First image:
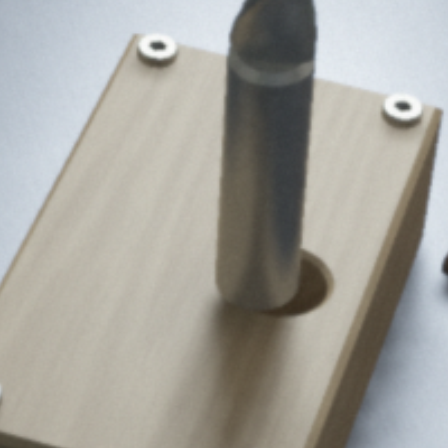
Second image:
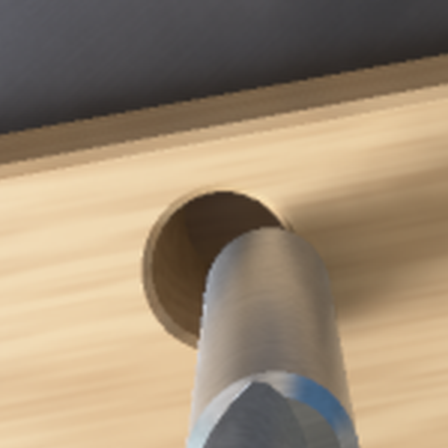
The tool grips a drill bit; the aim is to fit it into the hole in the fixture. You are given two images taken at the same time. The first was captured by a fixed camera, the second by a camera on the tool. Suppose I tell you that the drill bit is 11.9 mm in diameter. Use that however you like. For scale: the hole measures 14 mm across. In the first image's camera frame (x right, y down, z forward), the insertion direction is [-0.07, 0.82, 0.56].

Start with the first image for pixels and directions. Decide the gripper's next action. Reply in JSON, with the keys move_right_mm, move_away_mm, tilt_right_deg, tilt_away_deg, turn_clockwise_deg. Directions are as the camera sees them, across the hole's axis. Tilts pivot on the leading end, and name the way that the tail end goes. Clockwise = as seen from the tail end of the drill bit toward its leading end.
{"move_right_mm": 3.2, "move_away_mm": 3.8, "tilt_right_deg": 2, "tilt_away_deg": 5, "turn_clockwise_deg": 0}
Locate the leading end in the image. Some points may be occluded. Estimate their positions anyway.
(256, 285)
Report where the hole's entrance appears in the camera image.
(279, 279)
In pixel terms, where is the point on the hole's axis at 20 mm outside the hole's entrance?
(293, 171)
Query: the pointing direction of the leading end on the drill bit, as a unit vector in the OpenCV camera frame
[-0.03, 0.78, 0.62]
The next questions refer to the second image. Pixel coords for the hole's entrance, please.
(221, 267)
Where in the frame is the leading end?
(268, 290)
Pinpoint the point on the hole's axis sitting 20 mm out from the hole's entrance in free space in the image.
(195, 327)
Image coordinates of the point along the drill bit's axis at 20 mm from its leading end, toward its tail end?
(269, 355)
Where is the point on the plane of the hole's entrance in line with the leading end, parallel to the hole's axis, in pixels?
(269, 285)
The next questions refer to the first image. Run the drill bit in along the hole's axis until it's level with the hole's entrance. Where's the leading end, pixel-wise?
(255, 294)
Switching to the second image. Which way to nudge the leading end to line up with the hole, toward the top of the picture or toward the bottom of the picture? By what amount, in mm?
Up, 1.6 mm
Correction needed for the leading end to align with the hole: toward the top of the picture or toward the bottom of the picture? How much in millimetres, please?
Up, 1.6 mm
